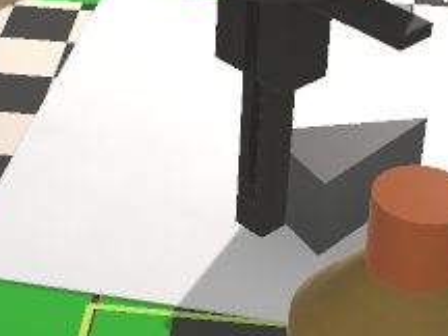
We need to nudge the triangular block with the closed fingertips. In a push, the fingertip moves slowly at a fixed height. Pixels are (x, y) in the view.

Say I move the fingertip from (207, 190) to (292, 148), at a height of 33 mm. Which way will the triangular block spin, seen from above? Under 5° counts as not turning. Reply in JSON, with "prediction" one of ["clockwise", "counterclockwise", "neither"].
{"prediction": "clockwise"}
